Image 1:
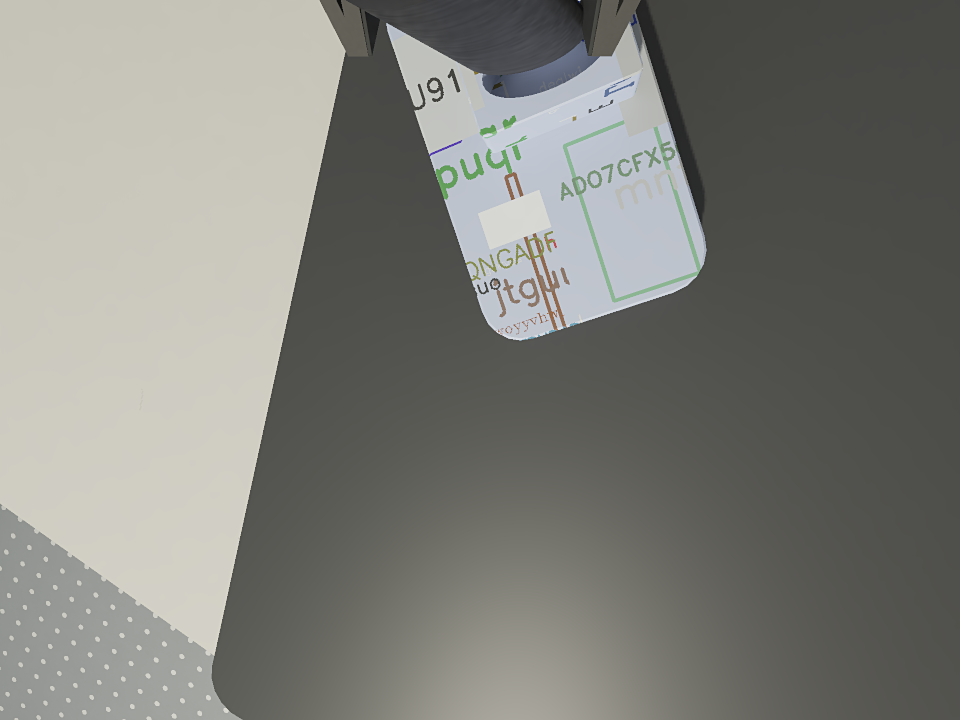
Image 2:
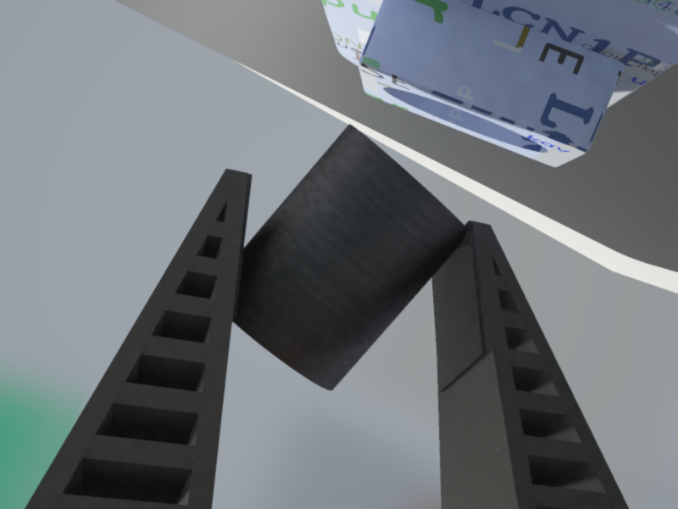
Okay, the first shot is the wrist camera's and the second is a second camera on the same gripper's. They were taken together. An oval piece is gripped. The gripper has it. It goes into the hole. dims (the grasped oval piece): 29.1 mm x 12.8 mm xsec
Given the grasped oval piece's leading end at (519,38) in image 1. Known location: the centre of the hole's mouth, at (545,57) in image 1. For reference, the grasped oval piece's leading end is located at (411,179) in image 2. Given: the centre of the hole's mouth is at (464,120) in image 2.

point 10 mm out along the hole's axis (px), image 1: (542,35)
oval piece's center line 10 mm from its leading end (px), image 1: (498,21)
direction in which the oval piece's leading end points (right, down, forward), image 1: [0.47, -0.21, 0.86]
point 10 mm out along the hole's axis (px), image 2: (442,174)
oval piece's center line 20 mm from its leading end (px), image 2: (336,267)
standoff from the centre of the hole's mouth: 12.8 mm
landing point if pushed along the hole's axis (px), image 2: (439,110)
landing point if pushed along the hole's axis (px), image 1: (525,65)

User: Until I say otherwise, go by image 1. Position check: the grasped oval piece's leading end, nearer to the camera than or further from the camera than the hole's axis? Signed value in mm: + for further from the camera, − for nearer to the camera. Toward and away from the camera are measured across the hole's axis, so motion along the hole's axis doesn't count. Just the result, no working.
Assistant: -0.5

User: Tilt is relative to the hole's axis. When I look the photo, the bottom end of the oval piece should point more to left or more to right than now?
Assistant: left

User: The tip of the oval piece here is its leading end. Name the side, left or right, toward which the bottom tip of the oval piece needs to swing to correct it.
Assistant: left

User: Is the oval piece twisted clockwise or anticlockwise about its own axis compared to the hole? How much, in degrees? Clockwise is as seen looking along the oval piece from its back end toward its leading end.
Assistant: 18.7° clockwise

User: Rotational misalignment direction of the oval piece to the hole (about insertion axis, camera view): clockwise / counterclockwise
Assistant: clockwise

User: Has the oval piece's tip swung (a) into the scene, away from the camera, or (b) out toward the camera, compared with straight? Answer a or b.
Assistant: a

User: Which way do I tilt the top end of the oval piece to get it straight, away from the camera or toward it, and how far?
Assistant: Away from the camera, 2.5 degrees
